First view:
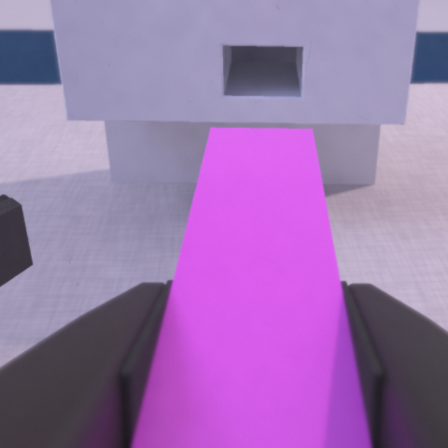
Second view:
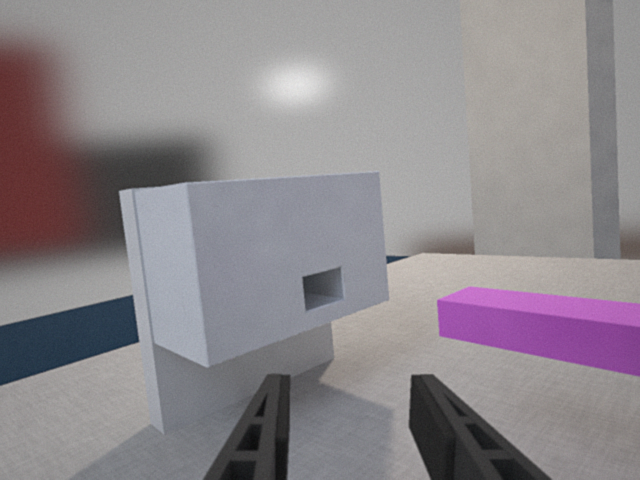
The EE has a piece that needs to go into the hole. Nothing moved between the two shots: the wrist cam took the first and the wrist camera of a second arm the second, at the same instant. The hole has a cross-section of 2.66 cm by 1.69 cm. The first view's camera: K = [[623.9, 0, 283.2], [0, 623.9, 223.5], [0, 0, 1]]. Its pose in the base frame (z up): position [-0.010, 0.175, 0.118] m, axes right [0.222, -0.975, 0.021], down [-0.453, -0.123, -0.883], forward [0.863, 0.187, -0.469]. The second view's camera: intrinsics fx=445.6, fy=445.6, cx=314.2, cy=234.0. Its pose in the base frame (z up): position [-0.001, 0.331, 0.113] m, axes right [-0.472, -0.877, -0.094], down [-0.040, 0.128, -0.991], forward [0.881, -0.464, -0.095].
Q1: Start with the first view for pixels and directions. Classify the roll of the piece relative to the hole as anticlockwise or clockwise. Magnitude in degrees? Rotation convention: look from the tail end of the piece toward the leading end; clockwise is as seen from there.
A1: 0.0 degrees
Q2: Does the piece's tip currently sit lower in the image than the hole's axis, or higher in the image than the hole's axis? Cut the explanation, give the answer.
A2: Lower
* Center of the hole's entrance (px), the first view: [262, 72]
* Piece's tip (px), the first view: [261, 156]
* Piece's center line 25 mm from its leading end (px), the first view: [260, 202]
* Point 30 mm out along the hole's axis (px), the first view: [261, 98]
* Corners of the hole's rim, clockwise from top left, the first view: [222, 45], [303, 47], [301, 97], [223, 96]
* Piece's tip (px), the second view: [454, 310]
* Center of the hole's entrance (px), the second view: [324, 288]
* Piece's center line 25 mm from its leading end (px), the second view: [521, 320]
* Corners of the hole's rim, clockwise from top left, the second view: [303, 277], [341, 267], [344, 298], [306, 311]
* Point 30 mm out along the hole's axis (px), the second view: [370, 295]
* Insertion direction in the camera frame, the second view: [-0.67, -0.01, 0.74]
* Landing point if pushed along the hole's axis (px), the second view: [325, 291]
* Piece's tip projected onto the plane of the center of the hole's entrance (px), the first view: [263, 76]
